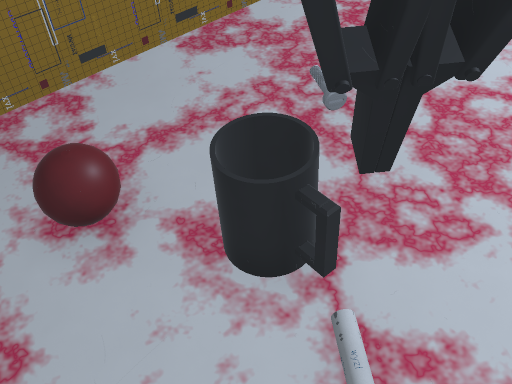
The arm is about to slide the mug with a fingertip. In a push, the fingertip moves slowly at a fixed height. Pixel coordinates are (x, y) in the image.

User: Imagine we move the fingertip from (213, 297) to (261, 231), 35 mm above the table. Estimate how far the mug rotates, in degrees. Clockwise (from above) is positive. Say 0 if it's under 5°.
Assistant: 0

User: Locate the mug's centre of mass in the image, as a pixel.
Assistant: (273, 207)
